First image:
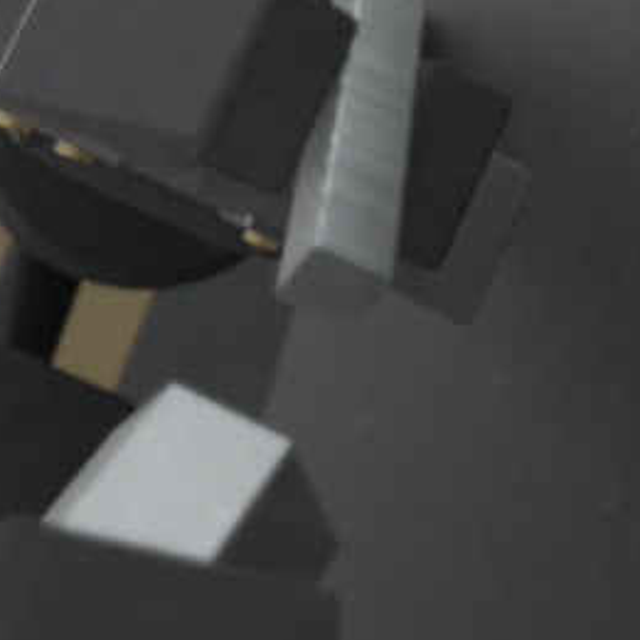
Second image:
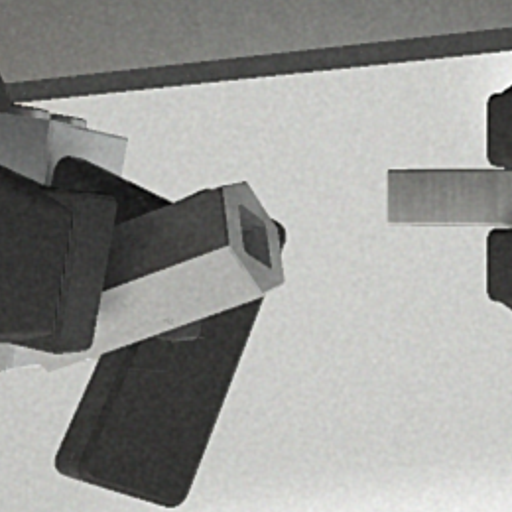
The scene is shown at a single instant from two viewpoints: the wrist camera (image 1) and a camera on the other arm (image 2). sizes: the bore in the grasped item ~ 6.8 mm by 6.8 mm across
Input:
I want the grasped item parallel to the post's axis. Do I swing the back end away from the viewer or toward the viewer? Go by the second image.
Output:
away

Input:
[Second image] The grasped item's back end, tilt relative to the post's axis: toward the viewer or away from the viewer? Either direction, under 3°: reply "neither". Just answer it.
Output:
toward

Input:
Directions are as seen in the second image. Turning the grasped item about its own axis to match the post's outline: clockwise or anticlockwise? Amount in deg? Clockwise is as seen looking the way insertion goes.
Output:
23° clockwise

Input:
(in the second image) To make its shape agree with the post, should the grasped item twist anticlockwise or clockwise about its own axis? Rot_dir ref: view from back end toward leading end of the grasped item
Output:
clockwise

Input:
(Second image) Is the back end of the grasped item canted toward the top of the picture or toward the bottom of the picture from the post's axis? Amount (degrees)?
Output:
20° down

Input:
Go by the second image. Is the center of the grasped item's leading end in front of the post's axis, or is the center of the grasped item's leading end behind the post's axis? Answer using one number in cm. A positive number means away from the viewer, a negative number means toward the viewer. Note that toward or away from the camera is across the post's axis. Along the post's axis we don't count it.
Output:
-0.06

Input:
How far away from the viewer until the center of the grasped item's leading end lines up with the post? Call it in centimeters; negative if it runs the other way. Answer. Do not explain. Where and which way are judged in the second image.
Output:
0.06
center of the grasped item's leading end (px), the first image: [226, 484]
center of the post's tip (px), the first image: [333, 289]
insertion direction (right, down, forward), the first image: [0.14, -0.58, 0.80]
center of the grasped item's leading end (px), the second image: [255, 236]
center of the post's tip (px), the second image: [397, 197]
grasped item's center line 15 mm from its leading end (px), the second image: [146, 276]
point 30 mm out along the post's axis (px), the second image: [173, 197]
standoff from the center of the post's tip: 1.81 cm
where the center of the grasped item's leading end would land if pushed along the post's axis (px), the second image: [395, 238]
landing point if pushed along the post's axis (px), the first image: [269, 267]
